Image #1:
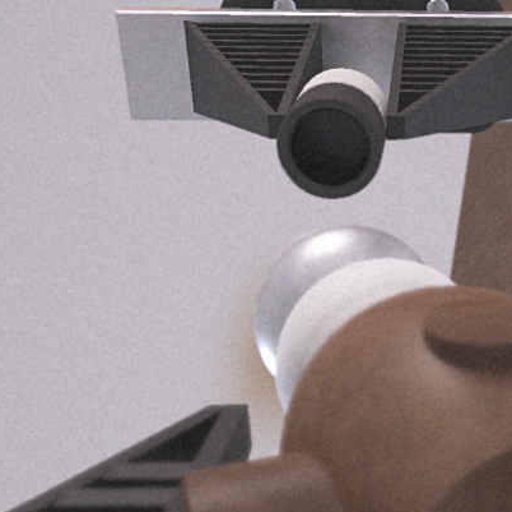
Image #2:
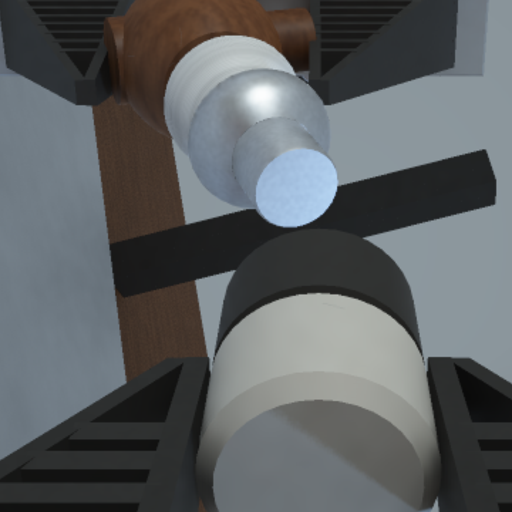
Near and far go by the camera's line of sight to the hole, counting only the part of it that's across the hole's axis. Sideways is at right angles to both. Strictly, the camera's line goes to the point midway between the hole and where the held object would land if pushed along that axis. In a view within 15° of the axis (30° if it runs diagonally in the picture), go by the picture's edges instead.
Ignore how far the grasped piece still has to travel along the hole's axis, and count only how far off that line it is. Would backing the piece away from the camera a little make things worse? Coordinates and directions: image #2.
Yes
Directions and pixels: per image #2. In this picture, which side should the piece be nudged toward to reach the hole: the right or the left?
It should be nudged toward the right.
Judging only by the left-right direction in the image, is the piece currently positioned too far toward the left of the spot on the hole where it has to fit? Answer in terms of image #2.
Yes
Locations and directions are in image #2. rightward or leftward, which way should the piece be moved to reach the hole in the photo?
rightward
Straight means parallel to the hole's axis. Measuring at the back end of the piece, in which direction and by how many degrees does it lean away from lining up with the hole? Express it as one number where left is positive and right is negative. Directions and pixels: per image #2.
+20.3°
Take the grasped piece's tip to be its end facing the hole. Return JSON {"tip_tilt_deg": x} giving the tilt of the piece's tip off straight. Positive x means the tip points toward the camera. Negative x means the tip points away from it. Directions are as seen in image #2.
{"tip_tilt_deg": -4.3}
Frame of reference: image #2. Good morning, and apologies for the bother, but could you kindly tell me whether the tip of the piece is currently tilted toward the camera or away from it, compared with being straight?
Away
